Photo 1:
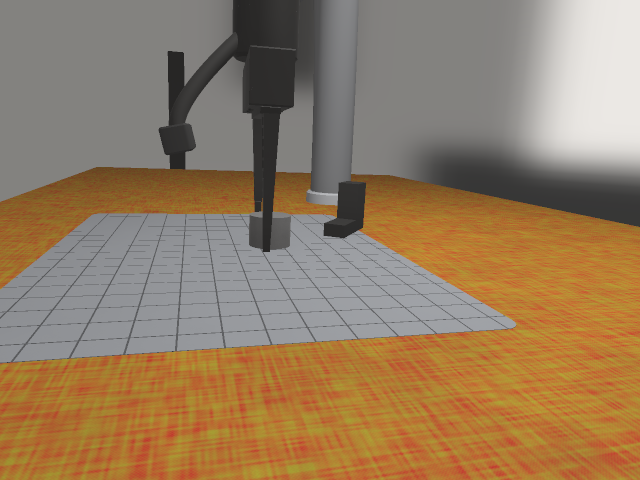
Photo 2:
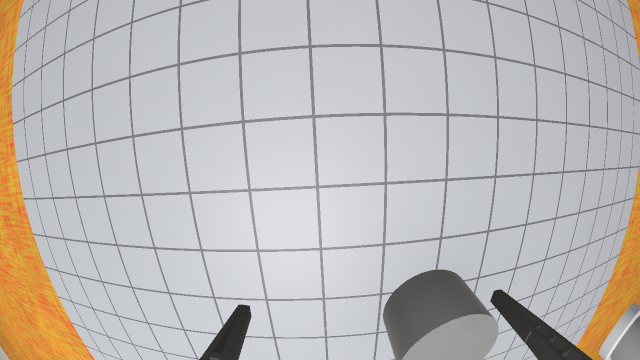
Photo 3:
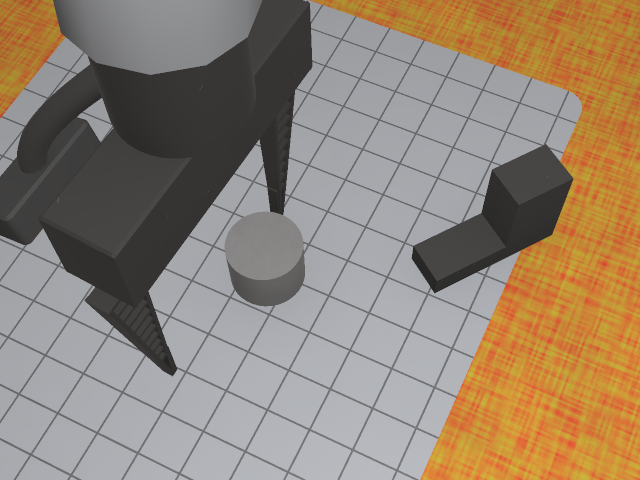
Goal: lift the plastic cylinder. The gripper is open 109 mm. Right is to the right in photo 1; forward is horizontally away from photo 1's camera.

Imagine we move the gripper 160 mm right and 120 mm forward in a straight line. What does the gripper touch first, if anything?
The stepped plastic block
